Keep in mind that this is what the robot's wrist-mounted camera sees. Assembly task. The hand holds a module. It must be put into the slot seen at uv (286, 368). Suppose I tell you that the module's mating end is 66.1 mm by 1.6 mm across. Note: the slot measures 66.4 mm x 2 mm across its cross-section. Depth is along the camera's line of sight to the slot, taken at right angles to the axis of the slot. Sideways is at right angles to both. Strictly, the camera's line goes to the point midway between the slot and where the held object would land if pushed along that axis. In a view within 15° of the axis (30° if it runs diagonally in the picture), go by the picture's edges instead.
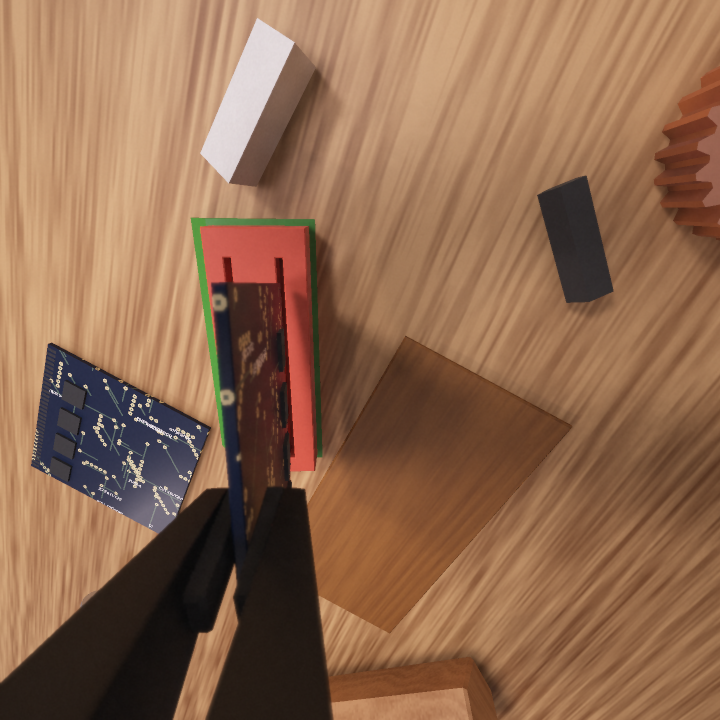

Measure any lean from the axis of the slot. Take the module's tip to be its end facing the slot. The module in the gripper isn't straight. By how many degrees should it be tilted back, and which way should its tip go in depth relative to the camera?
11°, tip toward the camera
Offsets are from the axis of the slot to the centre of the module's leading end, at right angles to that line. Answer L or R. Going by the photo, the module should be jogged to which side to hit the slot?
L
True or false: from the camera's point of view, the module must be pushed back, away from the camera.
False
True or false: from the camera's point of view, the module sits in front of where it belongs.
False
